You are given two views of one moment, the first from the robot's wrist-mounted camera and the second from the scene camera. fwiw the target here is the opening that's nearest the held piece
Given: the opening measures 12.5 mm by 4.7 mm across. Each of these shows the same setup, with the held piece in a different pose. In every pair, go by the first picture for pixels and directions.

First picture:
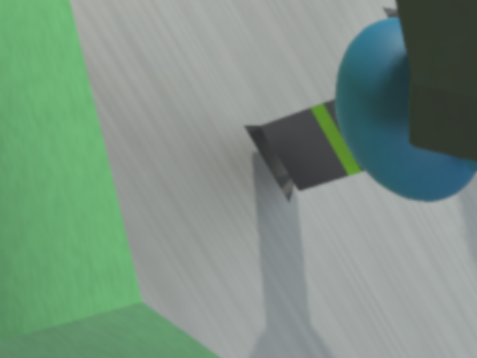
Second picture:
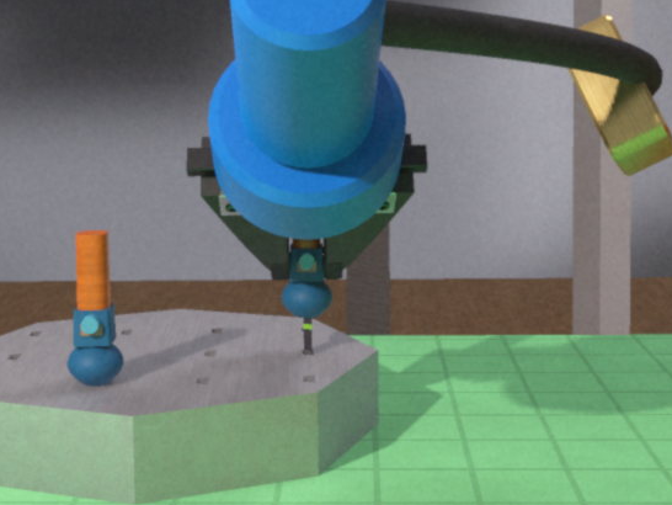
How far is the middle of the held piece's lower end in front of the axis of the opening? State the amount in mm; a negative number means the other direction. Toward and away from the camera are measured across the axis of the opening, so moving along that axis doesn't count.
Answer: 0
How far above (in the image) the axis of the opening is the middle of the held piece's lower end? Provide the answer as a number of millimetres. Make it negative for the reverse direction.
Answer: 0
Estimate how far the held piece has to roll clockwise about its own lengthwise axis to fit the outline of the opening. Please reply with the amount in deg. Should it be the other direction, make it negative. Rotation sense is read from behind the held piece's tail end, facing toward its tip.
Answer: 0
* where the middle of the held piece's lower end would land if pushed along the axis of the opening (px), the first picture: (275,156)

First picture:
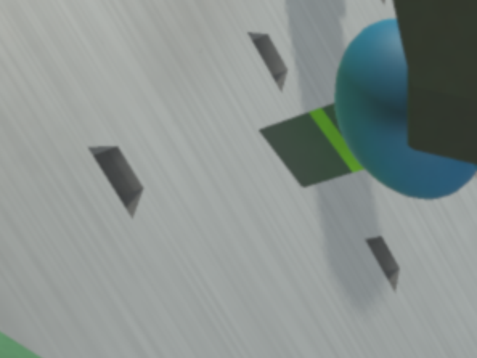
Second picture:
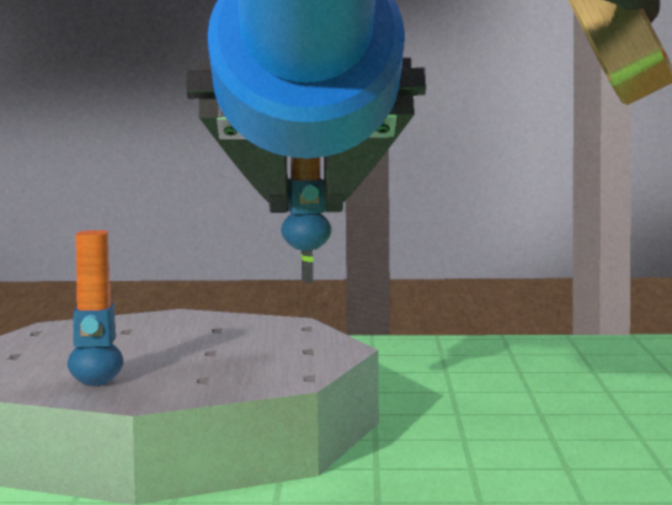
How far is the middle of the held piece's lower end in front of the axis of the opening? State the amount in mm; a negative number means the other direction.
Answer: -1
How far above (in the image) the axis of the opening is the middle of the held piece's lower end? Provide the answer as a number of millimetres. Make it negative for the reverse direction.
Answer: -4
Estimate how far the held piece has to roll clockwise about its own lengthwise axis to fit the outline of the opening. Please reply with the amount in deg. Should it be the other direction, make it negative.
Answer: 10
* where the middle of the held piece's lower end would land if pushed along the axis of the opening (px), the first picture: (136,201)

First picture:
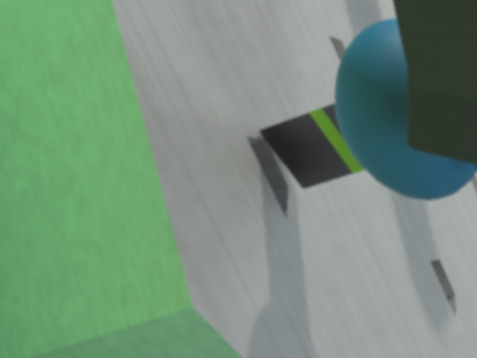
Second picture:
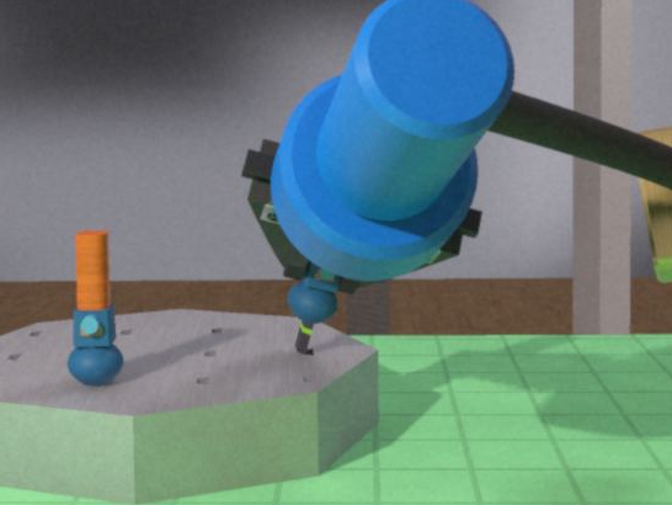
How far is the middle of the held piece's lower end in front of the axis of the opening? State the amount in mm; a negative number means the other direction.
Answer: -3
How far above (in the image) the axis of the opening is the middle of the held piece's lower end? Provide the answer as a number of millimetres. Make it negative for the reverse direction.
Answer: 2
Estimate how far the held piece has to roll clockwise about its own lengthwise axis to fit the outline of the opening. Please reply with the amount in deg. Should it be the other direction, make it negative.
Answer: 9
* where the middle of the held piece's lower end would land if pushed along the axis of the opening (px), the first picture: (277,155)
